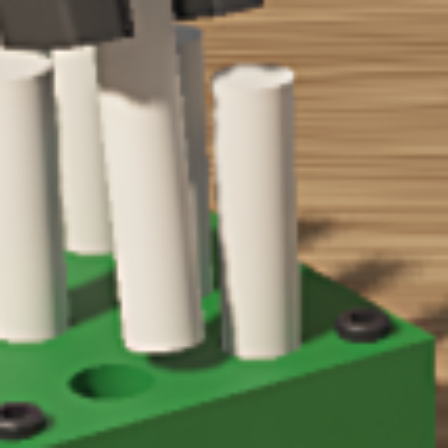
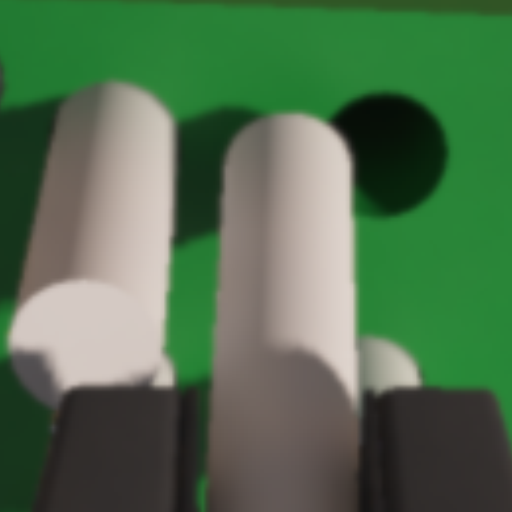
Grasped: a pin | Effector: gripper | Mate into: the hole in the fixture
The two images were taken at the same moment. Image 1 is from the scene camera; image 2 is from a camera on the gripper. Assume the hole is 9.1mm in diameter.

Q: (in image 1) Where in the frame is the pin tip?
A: [164, 340]
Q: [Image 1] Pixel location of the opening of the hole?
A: [111, 381]
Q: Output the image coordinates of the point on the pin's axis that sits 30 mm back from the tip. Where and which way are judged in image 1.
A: [136, 59]
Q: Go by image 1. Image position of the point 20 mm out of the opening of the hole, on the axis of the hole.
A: [101, 203]
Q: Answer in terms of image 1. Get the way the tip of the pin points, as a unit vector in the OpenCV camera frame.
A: [0.10, 0.96, 0.26]
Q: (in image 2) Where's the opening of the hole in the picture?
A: [382, 156]
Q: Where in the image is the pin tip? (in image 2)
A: [287, 170]
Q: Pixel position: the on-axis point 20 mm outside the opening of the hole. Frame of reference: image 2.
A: [403, 283]
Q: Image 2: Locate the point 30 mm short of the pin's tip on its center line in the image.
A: [283, 452]
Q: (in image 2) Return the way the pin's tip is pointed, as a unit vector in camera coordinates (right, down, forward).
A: [0.01, -0.70, 0.71]
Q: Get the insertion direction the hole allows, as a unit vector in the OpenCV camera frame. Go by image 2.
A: [-0.02, -0.59, 0.81]
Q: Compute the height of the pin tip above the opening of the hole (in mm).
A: 3.1 mm
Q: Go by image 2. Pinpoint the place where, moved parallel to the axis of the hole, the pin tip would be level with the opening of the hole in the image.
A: [286, 152]
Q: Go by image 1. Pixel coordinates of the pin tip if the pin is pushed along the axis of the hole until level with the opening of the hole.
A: [166, 367]
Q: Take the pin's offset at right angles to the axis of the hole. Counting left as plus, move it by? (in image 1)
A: 5.8 mm
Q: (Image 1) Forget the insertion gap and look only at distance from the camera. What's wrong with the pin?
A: Too far from the camera.
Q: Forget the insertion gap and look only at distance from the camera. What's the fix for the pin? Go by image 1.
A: Move it toward the camera.
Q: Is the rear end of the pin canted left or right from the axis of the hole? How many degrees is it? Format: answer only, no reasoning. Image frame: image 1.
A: left, 3 degrees
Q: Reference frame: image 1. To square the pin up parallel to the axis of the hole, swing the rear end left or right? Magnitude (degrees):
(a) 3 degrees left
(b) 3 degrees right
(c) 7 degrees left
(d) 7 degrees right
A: b
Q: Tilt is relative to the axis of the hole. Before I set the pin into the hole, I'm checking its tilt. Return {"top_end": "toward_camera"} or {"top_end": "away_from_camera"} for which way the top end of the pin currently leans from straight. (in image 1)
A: {"top_end": "away_from_camera"}
